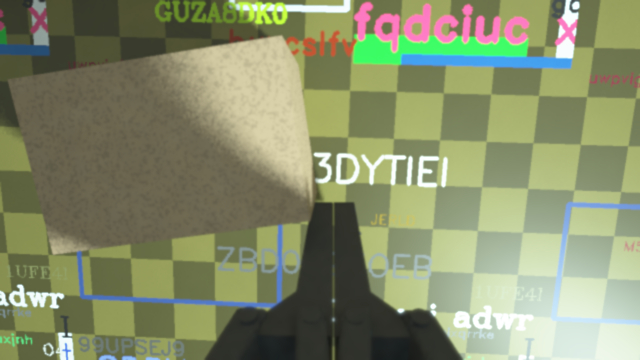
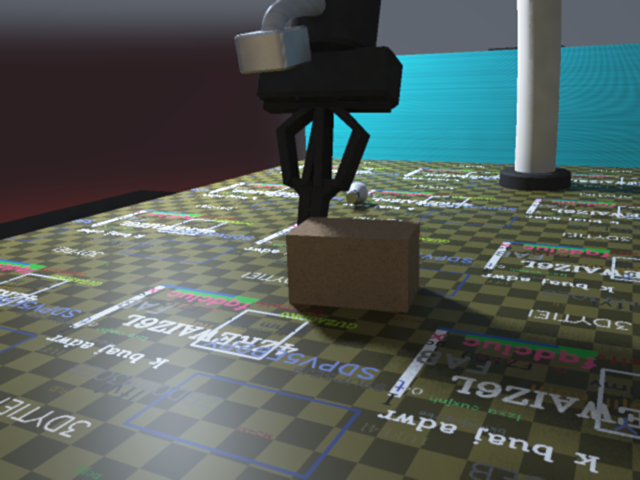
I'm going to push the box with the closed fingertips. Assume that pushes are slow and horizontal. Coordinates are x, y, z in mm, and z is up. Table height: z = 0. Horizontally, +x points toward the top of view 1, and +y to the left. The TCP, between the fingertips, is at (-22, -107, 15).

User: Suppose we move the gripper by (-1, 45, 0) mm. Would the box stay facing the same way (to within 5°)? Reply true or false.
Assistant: true

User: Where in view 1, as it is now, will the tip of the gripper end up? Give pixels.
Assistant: (217, 219)

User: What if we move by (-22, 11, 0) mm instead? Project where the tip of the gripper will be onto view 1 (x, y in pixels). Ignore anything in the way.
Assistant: (303, 272)

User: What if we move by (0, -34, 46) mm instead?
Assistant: (468, 265)
